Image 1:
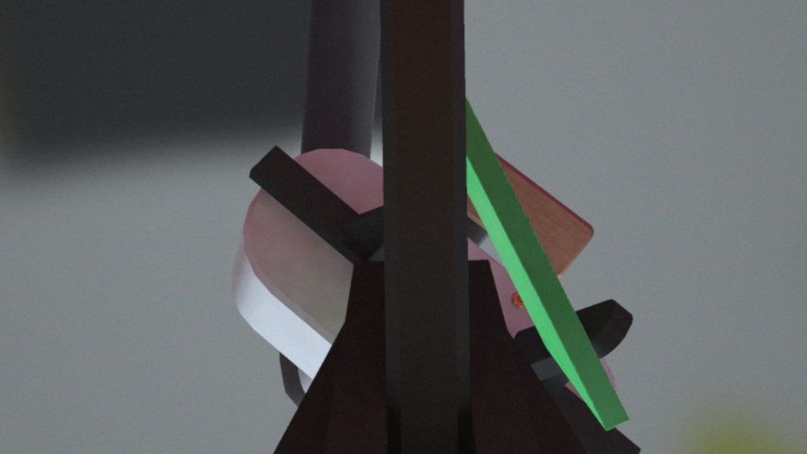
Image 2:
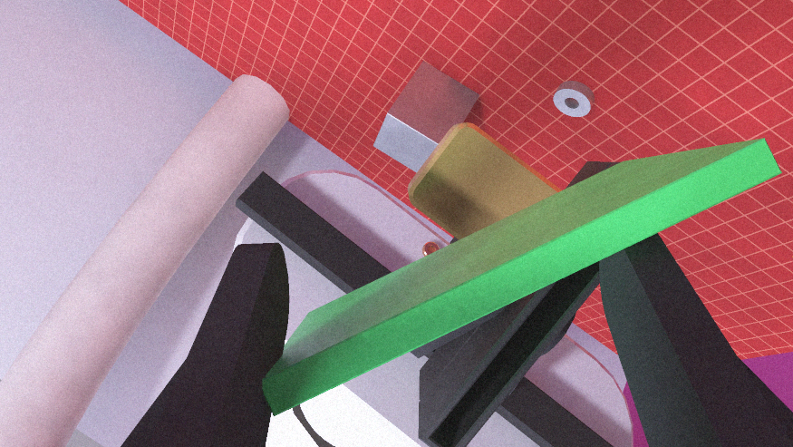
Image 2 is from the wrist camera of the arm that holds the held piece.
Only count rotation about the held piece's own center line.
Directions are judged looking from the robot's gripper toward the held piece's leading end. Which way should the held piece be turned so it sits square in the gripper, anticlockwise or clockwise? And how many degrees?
clockwise, 23 deg
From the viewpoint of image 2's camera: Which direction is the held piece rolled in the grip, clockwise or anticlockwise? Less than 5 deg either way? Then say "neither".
anticlockwise
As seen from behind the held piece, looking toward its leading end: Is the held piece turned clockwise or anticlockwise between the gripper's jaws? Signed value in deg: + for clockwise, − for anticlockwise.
-23
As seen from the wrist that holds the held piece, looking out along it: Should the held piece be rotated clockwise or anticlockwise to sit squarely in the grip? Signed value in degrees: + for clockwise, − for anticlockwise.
23
